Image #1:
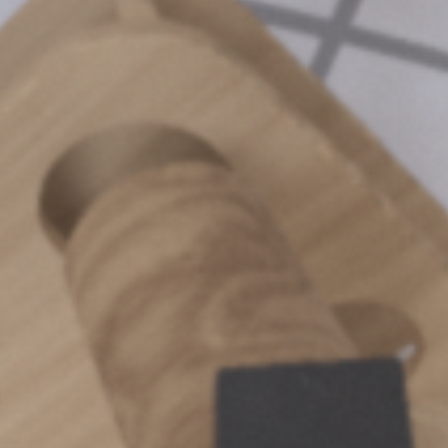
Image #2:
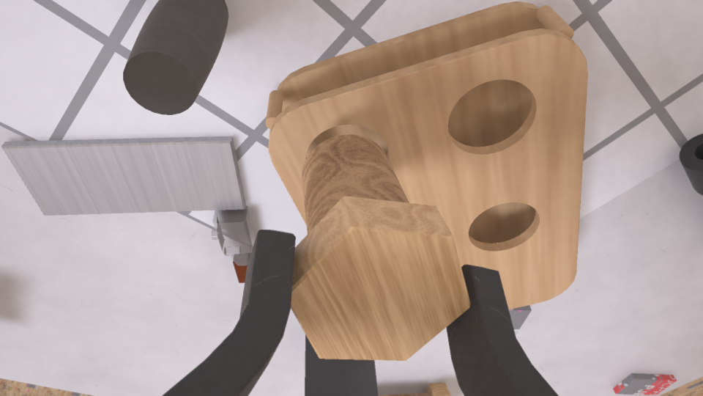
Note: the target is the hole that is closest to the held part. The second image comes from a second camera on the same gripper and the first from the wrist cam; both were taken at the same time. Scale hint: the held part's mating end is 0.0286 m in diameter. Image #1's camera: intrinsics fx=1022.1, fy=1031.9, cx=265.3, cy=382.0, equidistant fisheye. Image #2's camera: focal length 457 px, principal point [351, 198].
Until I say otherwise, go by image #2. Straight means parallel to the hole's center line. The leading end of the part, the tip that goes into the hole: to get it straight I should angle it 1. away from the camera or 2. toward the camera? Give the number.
2

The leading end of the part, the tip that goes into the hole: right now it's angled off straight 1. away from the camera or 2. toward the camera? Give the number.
1

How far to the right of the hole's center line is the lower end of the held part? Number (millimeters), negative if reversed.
-1.1

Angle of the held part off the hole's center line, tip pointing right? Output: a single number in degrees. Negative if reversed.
-5

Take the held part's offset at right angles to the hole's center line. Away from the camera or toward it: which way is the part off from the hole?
toward
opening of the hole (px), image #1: [138, 206]
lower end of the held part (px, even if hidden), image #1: [164, 243]
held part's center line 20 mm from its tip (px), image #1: [214, 346]
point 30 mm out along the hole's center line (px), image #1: [153, 361]
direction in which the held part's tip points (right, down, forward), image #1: [-0.36, -0.70, 0.61]
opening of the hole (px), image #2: [347, 159]
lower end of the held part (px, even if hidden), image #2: [345, 173]
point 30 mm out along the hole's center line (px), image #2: [353, 221]
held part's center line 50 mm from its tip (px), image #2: [374, 273]
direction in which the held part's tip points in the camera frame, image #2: [-0.14, -0.51, 0.85]
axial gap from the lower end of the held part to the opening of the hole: 11.7 mm
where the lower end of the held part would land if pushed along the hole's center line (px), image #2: [343, 151]
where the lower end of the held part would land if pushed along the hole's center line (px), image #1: [158, 189]
